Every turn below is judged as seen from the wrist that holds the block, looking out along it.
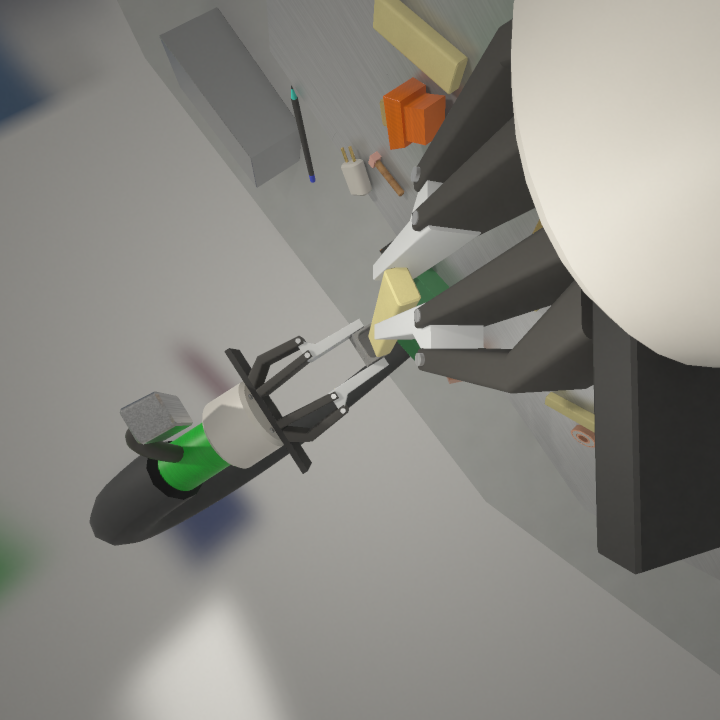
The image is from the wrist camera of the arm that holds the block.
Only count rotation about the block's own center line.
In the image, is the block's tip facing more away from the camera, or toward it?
Away
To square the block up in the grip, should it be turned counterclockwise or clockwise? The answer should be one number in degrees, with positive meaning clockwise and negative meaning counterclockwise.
19
